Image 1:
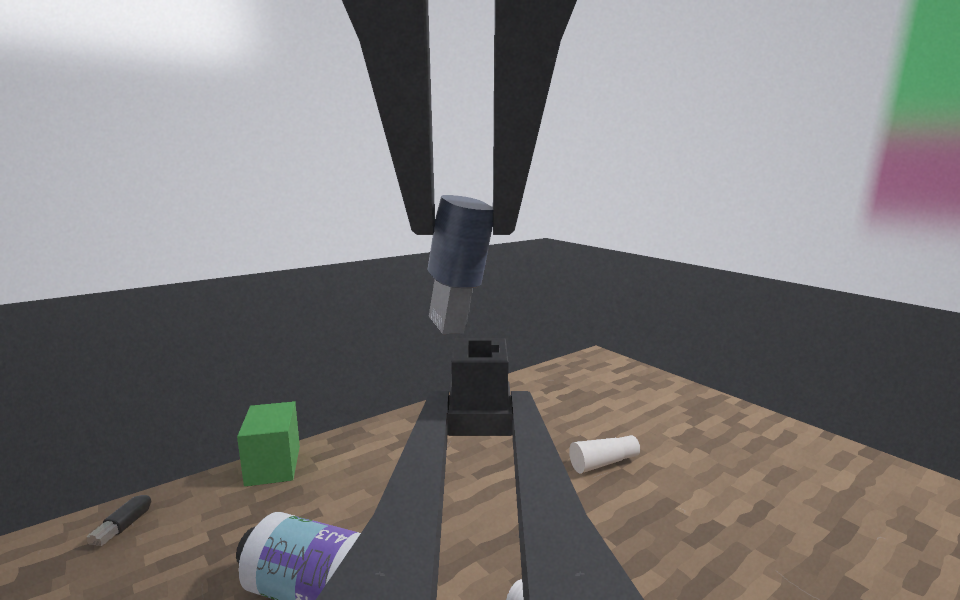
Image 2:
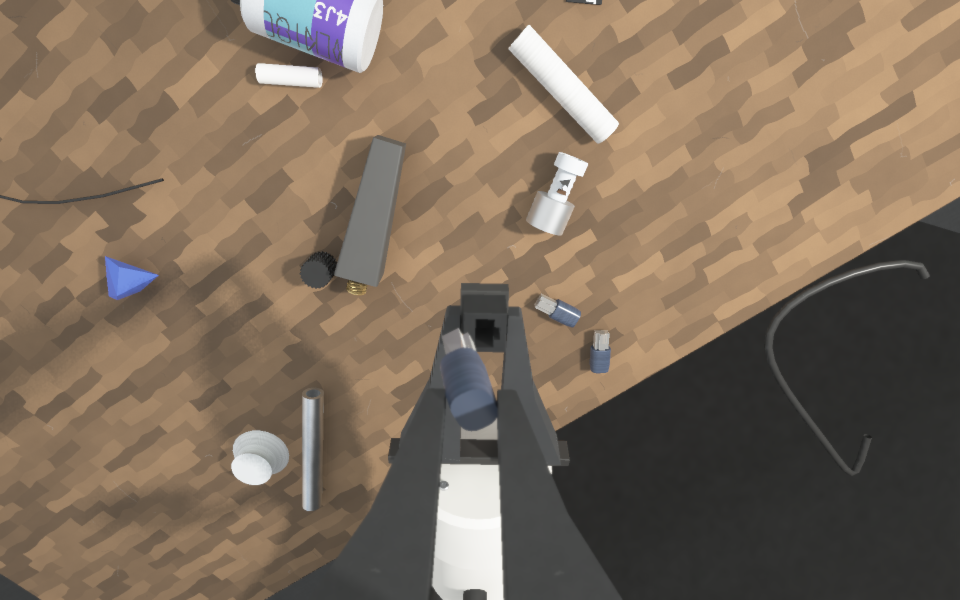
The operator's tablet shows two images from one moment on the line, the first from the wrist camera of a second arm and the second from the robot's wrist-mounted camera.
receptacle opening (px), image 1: (480, 348)
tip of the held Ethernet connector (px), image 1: (445, 325)
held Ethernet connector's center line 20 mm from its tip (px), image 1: (456, 261)
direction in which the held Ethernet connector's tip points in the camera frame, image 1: [-0.18, 0.92, 0.36]
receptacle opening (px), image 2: (484, 333)
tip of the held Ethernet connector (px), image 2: (456, 343)
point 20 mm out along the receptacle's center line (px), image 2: (485, 363)
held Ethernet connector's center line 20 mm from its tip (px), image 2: (465, 376)
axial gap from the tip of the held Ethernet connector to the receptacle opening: 7.5 mm
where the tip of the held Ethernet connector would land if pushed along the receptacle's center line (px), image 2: (457, 333)
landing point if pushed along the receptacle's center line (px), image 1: (446, 348)

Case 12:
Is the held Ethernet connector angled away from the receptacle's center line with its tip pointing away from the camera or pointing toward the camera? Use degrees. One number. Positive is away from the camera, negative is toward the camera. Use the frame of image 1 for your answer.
2.4

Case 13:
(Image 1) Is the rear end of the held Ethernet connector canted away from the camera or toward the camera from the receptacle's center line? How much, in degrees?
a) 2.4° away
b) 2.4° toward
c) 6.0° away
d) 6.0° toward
b

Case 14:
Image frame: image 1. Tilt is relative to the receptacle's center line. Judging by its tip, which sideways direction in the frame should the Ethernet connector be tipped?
Right

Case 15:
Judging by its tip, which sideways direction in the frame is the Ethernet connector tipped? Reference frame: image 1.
Left

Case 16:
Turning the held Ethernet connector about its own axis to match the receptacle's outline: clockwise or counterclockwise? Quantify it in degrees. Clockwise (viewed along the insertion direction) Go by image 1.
clockwise, 25.5°

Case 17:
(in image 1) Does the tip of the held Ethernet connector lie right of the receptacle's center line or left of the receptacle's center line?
left

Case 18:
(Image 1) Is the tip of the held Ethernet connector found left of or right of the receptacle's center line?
left

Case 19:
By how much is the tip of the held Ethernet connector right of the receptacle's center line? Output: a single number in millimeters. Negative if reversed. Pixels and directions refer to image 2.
-10.1

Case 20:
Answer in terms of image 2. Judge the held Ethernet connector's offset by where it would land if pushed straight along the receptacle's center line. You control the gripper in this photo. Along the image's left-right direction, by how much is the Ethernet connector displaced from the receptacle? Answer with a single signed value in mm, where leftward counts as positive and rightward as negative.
+10.1 mm
